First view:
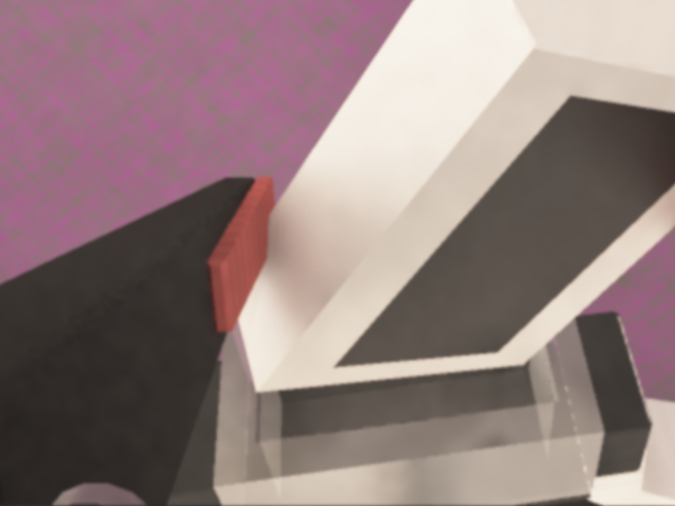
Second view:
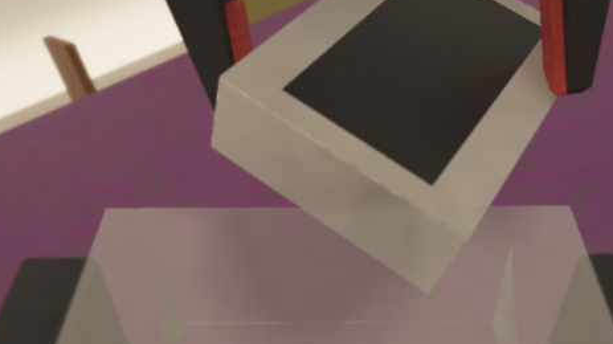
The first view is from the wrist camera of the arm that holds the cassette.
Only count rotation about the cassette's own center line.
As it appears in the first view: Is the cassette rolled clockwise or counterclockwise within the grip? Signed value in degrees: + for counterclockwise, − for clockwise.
+25
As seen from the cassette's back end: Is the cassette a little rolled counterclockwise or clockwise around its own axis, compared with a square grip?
counterclockwise
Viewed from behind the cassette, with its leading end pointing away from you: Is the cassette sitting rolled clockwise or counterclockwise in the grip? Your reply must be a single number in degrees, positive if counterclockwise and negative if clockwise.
+25
